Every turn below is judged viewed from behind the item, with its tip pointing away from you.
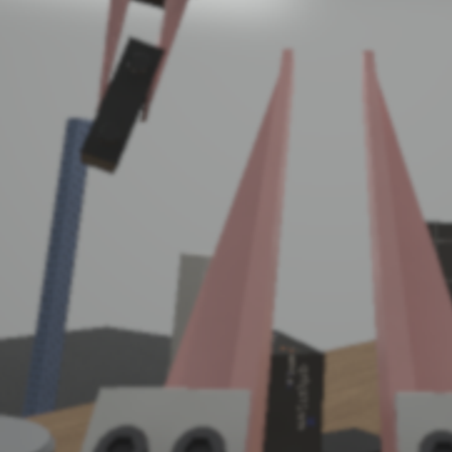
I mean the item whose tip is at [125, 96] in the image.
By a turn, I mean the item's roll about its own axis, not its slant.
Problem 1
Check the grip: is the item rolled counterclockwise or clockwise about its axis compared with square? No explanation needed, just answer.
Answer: Counterclockwise

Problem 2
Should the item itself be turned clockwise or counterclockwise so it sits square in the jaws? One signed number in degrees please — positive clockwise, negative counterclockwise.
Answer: 8
